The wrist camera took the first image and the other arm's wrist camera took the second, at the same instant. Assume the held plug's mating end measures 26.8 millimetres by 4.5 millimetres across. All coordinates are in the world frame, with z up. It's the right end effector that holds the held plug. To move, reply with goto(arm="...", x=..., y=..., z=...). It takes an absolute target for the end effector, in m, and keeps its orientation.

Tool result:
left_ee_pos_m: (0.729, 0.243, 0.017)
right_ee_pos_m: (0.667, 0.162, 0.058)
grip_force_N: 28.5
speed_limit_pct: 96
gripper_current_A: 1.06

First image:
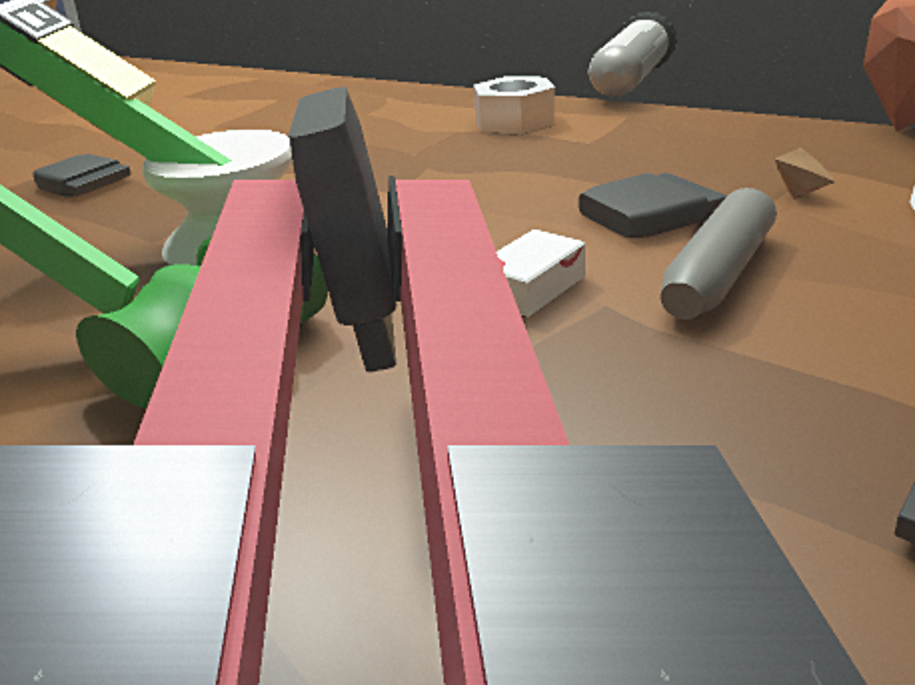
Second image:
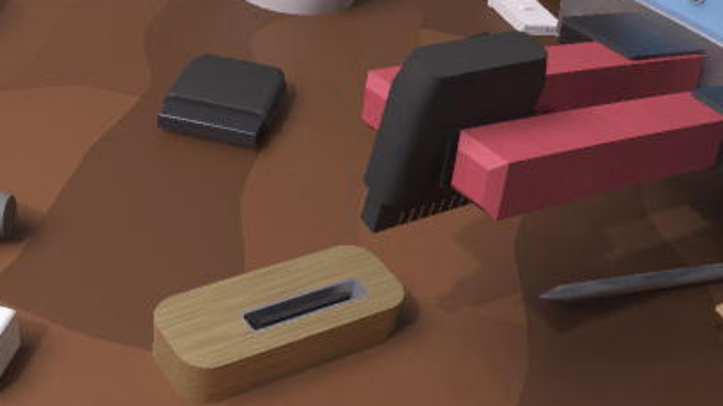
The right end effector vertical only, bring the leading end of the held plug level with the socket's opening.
goto(arm="right", x=0.667, y=0.162, z=0.028)
